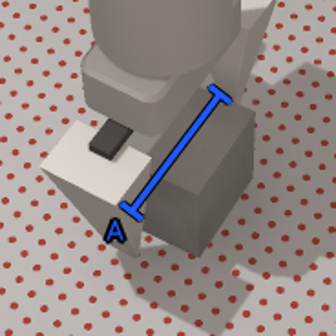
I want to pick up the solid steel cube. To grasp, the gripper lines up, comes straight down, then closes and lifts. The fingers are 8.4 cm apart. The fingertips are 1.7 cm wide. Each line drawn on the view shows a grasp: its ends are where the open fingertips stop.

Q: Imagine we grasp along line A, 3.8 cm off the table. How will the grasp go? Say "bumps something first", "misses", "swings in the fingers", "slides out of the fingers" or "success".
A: success
